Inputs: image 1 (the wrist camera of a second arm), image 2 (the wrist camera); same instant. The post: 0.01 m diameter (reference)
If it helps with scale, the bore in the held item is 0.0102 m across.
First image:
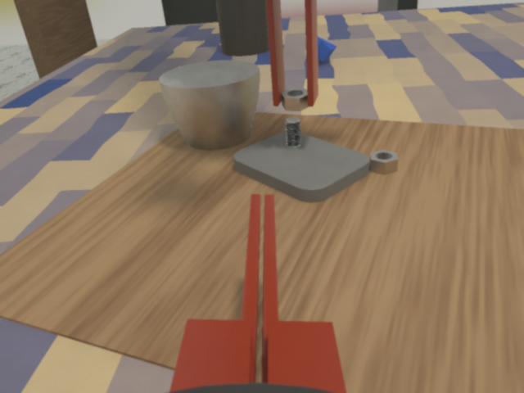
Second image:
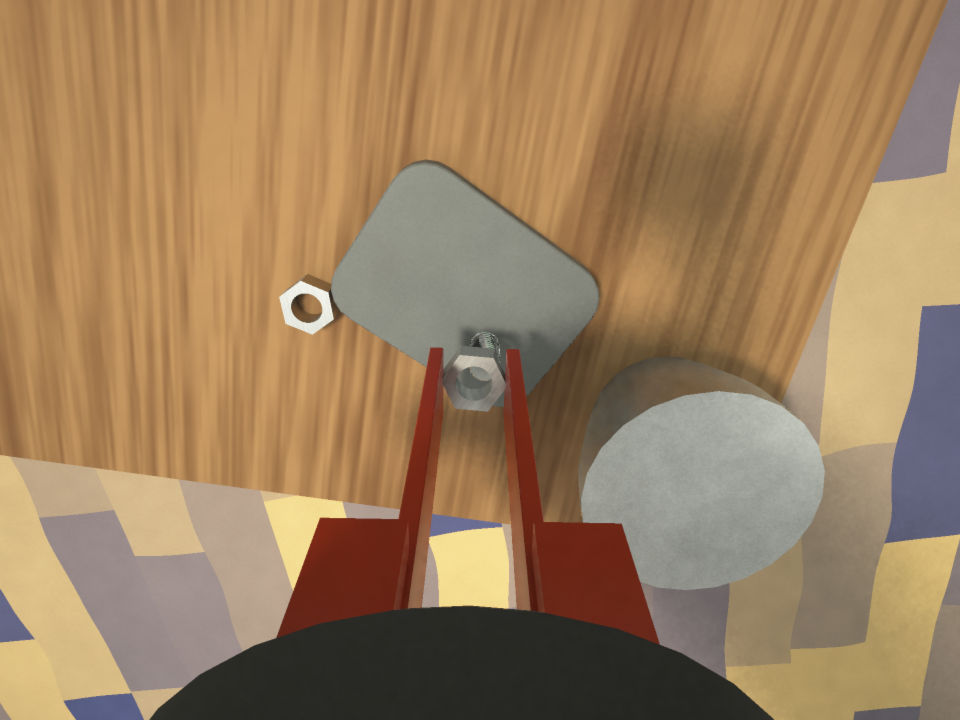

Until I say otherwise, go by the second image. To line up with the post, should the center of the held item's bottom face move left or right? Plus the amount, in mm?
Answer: right, 3.2 mm
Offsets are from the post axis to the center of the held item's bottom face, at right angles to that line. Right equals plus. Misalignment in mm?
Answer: -3.2 mm
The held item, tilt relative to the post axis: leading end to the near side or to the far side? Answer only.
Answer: far side
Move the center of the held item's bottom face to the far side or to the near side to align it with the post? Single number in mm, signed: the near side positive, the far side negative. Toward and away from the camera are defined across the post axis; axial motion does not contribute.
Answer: -2.9
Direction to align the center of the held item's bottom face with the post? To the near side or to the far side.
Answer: far side
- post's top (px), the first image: (292, 119)
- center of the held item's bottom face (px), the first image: (296, 106)
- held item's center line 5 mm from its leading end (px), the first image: (295, 98)
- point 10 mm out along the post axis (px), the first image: (291, 104)
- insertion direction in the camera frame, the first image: [0.08, 0.86, 0.51]
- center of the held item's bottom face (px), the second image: (474, 372)
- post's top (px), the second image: (485, 367)
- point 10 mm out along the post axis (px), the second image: (485, 381)
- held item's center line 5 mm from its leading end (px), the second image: (474, 379)
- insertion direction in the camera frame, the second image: [0.00, -0.41, 0.91]
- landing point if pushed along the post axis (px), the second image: (474, 358)
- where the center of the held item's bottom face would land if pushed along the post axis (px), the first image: (296, 121)
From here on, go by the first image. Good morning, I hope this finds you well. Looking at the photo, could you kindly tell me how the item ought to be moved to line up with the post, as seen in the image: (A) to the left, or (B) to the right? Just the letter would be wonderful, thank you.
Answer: A
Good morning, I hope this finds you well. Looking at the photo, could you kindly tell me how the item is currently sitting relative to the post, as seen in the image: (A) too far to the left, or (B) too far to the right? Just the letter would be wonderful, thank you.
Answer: B
